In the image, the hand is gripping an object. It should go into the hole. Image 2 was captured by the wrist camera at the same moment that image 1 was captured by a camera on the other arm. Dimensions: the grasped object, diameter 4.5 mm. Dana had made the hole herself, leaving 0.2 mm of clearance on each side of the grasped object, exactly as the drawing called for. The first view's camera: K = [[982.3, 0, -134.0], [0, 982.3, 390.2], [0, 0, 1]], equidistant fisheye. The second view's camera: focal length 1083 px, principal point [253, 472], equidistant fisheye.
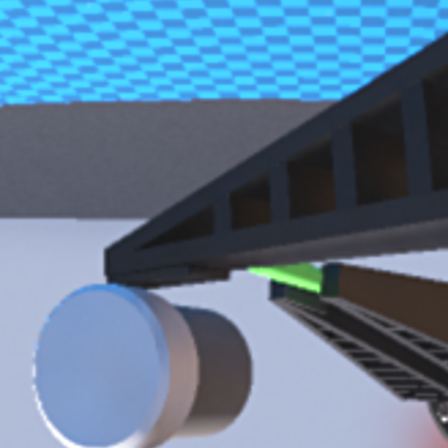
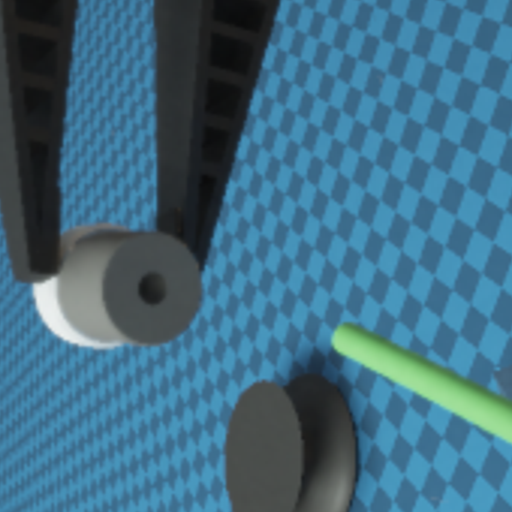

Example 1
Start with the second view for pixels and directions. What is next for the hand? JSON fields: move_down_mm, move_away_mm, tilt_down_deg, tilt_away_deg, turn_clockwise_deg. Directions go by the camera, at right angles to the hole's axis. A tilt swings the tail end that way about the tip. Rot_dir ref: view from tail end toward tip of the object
{"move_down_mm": -4.1, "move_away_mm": -18.4, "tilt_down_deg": -13, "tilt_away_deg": -2, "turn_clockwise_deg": 0}
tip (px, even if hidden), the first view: [255, 258]
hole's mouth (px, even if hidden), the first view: [198, 372]
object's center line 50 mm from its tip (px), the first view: [319, 279]
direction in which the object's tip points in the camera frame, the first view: [-0.62, 0.04, -0.78]
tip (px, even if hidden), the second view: [343, 335]
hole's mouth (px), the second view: [153, 288]
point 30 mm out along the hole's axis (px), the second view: [260, 296]
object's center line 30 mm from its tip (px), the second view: [487, 409]
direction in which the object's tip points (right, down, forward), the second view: [-0.52, -0.39, 0.76]
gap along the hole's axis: 23.9 mm
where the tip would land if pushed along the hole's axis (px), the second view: [253, 324]
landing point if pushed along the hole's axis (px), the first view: [176, 240]
